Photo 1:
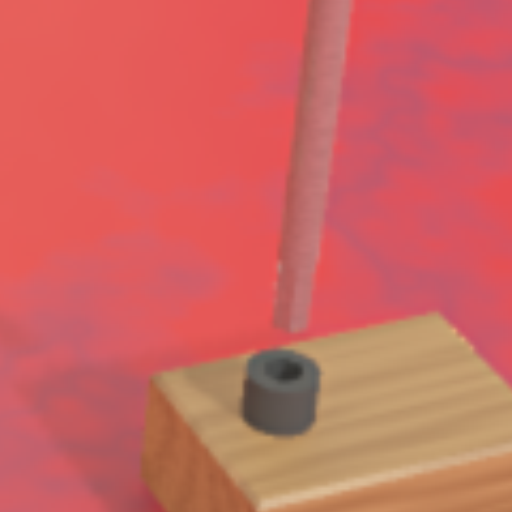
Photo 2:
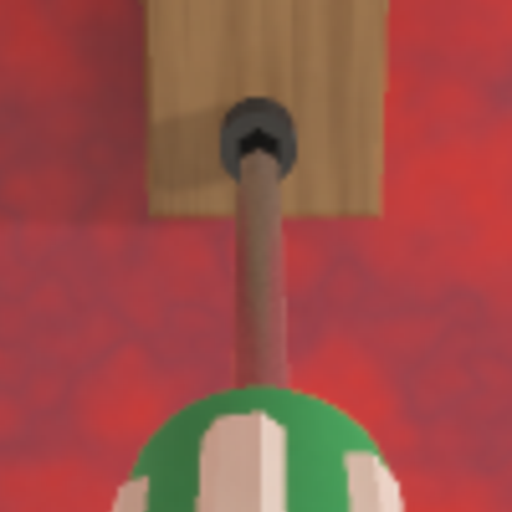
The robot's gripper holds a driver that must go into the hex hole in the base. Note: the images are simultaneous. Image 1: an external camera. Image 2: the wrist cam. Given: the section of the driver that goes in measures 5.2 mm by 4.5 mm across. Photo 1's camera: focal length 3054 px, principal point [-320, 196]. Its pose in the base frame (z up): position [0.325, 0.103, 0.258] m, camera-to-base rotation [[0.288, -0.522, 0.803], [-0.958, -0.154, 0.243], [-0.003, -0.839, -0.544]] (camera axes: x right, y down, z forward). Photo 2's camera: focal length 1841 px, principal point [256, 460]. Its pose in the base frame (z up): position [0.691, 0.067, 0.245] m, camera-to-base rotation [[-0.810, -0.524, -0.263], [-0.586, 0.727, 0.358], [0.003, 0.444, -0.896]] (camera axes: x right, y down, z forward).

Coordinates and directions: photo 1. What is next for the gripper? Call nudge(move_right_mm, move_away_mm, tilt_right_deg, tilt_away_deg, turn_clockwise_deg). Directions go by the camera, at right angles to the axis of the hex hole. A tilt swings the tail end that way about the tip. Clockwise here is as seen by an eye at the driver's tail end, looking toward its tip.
nudge(0.0, 0.0, 0, 0, 0)
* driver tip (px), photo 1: [289, 323]
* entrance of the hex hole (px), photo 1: [283, 370]
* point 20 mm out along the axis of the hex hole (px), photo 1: [300, 240]
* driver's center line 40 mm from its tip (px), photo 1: [323, 50]
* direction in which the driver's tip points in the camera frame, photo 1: [0.01, 0.84, 0.54]
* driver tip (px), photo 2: [258, 169]
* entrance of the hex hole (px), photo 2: [258, 150]
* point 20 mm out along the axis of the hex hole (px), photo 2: [259, 202]
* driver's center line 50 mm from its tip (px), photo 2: [259, 329]
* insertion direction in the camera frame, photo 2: [0.00, -0.44, 0.90]
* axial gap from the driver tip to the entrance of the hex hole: 7 mm
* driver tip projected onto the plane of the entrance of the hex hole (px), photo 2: [258, 150]
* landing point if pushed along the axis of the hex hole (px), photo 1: [283, 370]
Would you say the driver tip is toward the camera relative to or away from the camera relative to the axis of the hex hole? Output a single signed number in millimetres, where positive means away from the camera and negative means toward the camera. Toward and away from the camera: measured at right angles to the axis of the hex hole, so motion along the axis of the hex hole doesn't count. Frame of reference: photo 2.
0
